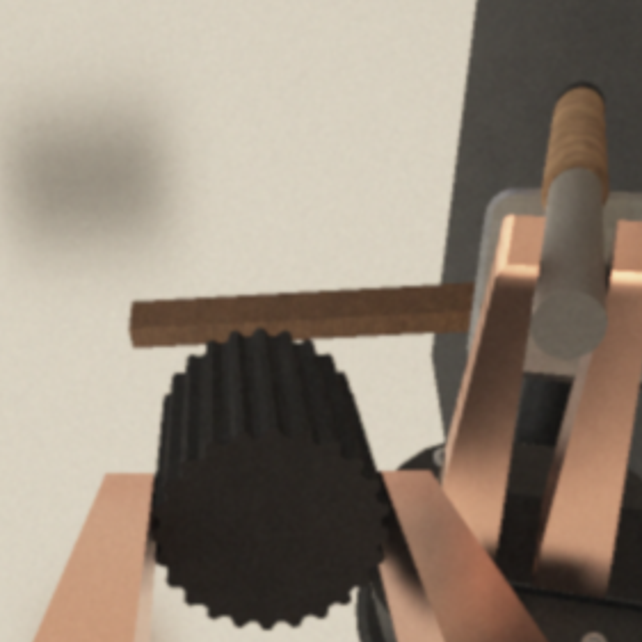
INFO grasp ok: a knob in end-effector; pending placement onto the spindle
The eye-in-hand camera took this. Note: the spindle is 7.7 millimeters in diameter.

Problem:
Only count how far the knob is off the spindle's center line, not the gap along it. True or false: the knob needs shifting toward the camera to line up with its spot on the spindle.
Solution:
True
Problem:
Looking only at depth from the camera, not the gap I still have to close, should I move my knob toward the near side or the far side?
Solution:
Toward the near side.
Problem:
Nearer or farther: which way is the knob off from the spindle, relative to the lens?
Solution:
Farther
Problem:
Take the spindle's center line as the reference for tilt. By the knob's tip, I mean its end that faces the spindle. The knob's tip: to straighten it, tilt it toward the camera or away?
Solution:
Toward, by 6°.
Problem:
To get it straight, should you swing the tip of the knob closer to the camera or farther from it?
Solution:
closer
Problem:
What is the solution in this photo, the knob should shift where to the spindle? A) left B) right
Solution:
B
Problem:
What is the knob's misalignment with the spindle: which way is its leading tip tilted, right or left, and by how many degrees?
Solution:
Left, 18 degrees
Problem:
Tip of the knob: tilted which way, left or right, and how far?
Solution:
18° to the left
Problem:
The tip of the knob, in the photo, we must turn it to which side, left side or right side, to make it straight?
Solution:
right
